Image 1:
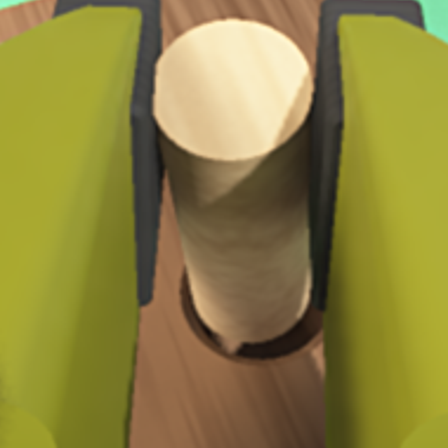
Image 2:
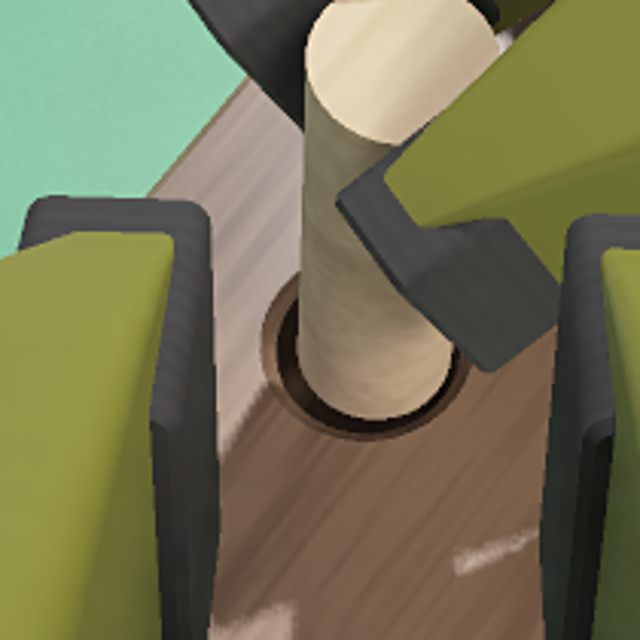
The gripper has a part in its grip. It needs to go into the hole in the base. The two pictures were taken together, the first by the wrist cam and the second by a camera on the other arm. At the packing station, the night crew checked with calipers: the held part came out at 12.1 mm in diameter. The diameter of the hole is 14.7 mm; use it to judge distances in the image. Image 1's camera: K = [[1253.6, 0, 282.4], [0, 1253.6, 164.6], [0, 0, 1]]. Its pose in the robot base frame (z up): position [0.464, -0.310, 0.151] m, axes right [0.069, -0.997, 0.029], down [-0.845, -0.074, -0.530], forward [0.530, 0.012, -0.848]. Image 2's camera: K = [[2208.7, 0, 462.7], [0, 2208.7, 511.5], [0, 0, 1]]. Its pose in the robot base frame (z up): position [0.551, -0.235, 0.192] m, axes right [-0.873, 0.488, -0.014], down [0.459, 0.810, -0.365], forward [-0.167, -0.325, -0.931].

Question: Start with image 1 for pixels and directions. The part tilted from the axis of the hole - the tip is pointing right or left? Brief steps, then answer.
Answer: Tip at (251, 286)
30 mm back along its center line: (237, 151)
If it were straight, that would be at (253, 124)
The difference has a component of 15.3 px left
At about 12.14 px/mm, that's 15.3 / 12.14 = 1.3 mm
Its rear end leans asin(1.3 / 30) = 2° that way, so its tip points right
Answer: Right
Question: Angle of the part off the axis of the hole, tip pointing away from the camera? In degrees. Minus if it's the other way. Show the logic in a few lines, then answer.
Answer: Tip at (251, 286)
30 mm back along its center line: (237, 151)
If it were straight, that would be at (253, 124)
The difference has a component of 26.5 px towards the camera
At about 10.15 px/mm, that's 26.5 / 10.15 = 2.6 mm
Its rear end leans asin(2.6 / 30) = 5° that way, so its tip points away from the camera
Answer: 5
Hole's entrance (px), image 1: (261, 289)
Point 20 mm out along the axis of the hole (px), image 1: (265, 191)
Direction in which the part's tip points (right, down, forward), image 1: [0.01, 0.45, 0.89]
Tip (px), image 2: (374, 349)
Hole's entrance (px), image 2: (367, 342)
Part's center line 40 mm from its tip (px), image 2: (403, 63)
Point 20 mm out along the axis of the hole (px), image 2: (352, 219)
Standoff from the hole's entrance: 0.7 mm
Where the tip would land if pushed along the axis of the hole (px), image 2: (374, 353)
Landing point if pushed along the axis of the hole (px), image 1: (251, 289)
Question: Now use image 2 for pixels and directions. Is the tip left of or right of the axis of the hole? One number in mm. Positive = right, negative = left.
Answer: 0.5
